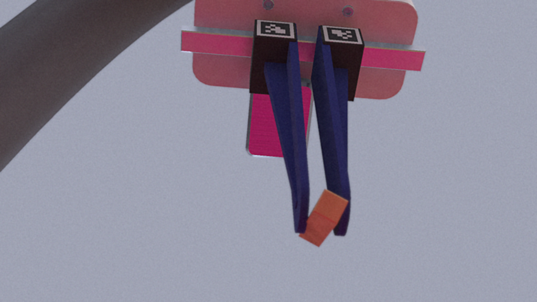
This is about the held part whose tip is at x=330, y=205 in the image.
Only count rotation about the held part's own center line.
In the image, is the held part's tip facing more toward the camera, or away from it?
toward

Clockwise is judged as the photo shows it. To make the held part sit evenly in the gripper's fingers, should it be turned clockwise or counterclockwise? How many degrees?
25° counterclockwise
